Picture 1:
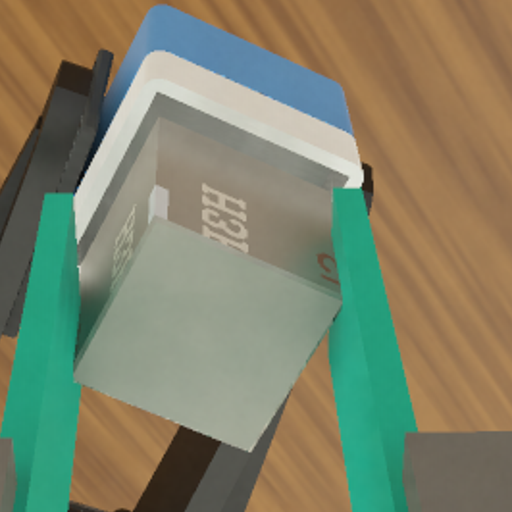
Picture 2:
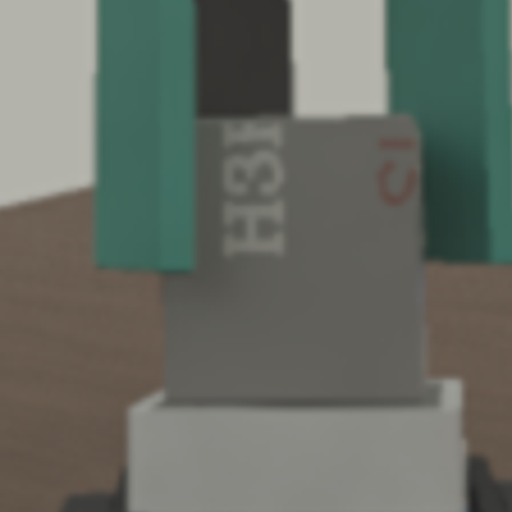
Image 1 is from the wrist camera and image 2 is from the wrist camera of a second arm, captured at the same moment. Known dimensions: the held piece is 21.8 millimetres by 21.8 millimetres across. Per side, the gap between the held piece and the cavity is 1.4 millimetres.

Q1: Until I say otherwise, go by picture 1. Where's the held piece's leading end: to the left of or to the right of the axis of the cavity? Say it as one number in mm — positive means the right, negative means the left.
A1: -0.5
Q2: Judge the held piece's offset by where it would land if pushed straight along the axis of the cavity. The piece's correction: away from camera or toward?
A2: Toward the camera.
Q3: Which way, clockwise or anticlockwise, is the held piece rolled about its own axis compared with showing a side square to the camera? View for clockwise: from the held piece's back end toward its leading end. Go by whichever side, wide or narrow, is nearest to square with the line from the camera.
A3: Clockwise
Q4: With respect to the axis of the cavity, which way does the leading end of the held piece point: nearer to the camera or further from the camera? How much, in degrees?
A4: 0°
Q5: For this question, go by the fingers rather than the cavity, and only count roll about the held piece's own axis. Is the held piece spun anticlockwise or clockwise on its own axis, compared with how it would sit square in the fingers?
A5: Clockwise
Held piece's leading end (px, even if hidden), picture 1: x=202, y=227
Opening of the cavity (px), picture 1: x=206, y=219
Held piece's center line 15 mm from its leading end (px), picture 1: x=203, y=294
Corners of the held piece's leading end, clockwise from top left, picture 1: x=160, y=119, x=324, y=191, x=241, y=327, x=85, y=262
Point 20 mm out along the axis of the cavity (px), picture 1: x=209, y=311
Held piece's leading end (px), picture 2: x=305, y=392
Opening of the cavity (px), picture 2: x=306, y=393
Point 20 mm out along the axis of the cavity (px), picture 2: x=302, y=172
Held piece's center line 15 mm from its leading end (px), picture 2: x=301, y=224
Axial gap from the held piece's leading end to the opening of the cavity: 0.2 mm
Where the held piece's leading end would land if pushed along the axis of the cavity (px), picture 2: x=305, y=394
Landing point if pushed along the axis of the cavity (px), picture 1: x=202, y=226
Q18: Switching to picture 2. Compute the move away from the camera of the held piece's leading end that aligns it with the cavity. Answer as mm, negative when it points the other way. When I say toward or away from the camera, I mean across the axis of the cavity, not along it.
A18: 1.0
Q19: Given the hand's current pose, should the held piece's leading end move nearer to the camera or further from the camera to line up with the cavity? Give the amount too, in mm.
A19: Further, 1.0 mm
